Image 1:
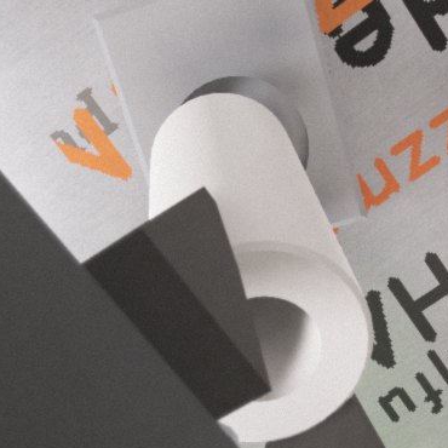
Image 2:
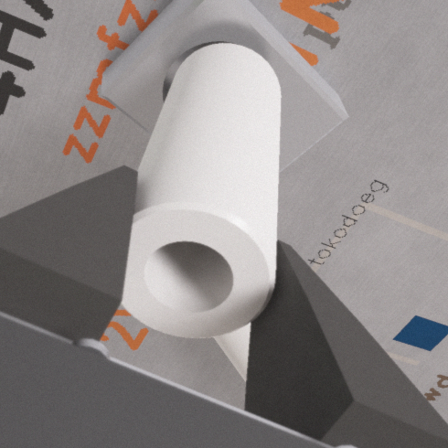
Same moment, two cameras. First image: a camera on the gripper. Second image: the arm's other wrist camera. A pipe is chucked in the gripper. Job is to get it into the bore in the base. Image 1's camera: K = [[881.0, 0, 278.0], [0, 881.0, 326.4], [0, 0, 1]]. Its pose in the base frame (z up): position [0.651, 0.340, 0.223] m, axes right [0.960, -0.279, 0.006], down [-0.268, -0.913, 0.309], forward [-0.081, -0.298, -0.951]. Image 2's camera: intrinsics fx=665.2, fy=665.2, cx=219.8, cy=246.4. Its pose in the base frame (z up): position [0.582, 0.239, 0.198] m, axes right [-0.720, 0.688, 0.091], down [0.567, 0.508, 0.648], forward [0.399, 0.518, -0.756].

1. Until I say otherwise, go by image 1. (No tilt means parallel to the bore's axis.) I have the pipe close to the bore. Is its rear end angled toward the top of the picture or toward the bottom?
Bottom
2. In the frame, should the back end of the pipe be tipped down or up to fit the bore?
up
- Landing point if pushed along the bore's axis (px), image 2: x=222, y=82
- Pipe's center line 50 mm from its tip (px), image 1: x=240, y=251
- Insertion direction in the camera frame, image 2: [-0.09, -0.65, 0.76]
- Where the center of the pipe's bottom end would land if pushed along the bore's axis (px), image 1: x=224, y=159
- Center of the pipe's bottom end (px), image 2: x=225, y=97
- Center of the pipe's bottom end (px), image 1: x=222, y=164
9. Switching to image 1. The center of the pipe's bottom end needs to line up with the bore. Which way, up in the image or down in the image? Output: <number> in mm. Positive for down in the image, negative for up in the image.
-2
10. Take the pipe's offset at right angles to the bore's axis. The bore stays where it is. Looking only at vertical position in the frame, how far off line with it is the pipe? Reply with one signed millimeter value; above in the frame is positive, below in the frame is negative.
-2 mm
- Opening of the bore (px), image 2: x=217, y=93
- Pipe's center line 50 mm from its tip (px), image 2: x=208, y=183
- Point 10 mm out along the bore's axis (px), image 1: x=236, y=155
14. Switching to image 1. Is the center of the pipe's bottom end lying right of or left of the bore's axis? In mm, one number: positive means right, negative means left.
-3
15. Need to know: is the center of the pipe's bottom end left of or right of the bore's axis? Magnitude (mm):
Left, 3 mm
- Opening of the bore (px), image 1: x=238, y=149
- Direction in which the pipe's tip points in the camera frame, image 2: [0.09, -0.57, 0.82]
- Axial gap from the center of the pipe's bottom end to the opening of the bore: 9 mm
